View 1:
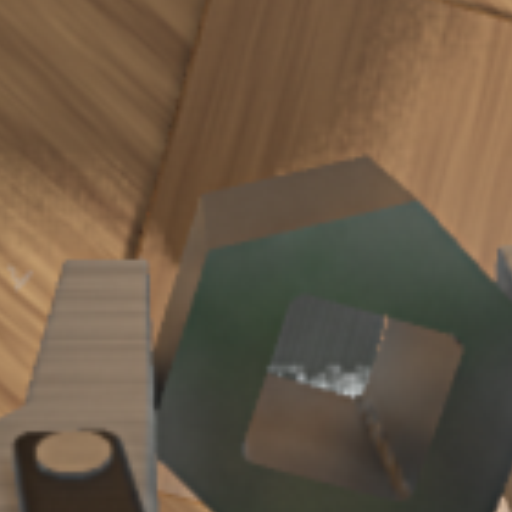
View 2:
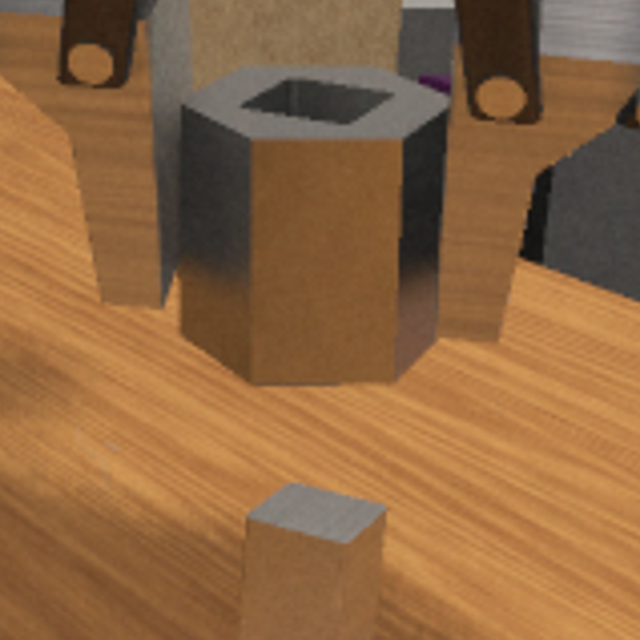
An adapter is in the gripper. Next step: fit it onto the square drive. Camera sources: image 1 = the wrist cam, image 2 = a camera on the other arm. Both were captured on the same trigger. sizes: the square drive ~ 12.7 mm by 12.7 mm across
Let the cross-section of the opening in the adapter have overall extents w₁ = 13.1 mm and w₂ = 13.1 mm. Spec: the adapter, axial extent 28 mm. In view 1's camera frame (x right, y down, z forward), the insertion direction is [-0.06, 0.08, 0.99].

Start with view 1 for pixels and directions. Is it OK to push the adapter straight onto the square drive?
Not yet. Swing the adapter's rear end 3° right and 7° up in the image, pivoting on its leading end. Shift the adapter 3 mm right and 5 mm down in the image. Then push it straight on.
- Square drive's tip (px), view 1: [317, 344]
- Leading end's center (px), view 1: [315, 313]
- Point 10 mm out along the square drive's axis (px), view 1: [332, 357]
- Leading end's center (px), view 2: [313, 335]
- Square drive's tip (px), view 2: [317, 511]
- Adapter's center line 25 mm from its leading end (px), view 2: [317, 124]
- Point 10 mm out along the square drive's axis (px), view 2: [325, 430]
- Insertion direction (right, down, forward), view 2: [-0.07, 0.95, 0.29]
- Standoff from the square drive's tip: 19 mm
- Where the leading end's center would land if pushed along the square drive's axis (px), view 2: [299, 490]
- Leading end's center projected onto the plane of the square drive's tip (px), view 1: [289, 295]

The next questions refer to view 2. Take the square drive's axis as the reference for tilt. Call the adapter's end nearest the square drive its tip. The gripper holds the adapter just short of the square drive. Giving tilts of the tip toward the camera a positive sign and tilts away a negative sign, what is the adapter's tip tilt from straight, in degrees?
-7°
